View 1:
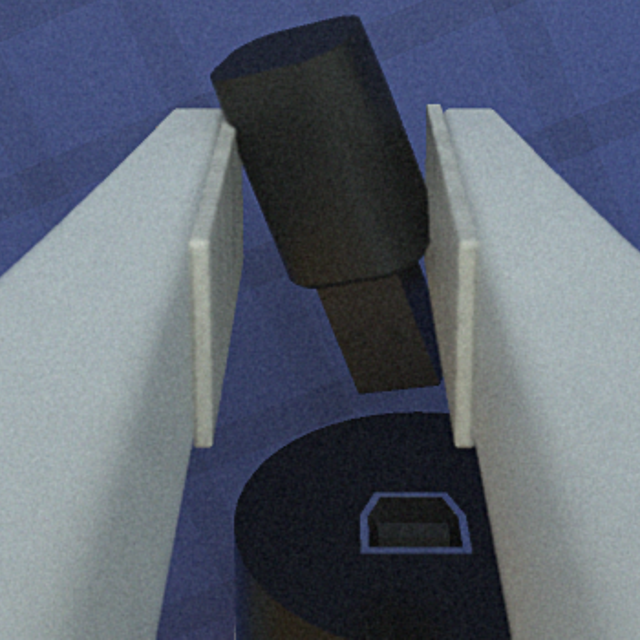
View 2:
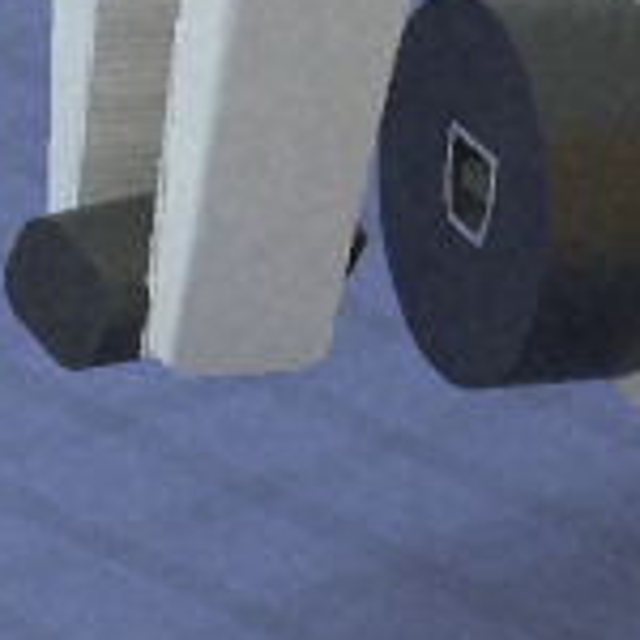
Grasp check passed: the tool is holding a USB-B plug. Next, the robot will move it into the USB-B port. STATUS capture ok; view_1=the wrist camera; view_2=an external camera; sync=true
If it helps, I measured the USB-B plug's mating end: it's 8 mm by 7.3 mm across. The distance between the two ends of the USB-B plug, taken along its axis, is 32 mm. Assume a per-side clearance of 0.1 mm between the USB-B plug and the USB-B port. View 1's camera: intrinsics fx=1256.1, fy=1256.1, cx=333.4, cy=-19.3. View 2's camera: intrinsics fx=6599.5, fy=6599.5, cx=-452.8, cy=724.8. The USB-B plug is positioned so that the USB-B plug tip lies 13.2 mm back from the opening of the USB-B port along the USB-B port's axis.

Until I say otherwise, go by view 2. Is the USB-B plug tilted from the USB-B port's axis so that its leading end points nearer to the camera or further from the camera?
further
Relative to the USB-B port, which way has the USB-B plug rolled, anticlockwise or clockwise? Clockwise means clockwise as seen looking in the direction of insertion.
clockwise
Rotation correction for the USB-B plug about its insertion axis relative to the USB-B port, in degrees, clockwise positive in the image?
-21
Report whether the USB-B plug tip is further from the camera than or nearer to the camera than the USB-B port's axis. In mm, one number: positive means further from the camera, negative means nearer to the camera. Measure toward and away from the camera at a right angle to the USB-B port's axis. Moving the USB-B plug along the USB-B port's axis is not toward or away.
1
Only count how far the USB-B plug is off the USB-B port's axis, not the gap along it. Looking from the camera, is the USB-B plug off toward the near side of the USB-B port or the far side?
Far side
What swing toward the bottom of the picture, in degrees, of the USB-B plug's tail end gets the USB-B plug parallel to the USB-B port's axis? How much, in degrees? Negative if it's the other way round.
-5
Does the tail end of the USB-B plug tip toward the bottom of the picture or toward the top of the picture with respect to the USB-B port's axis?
down
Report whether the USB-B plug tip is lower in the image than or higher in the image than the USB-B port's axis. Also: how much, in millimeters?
4 mm lower
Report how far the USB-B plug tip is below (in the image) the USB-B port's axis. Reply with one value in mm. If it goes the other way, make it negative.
4
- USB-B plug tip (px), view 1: (410, 366)
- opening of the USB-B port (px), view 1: (413, 522)
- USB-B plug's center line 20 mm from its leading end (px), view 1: (335, 174)
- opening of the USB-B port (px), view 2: (469, 186)
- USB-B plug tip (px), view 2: (329, 237)
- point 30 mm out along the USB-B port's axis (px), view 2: (156, 209)
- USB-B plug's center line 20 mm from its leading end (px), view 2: (163, 272)
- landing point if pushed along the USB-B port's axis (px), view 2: (465, 227)
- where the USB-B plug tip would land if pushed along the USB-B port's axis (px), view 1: (408, 496)
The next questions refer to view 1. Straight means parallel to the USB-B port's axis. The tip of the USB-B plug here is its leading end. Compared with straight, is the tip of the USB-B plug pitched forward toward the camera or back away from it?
The tip is pitched back away from the camera.
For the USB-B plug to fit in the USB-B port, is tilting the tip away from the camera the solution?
No
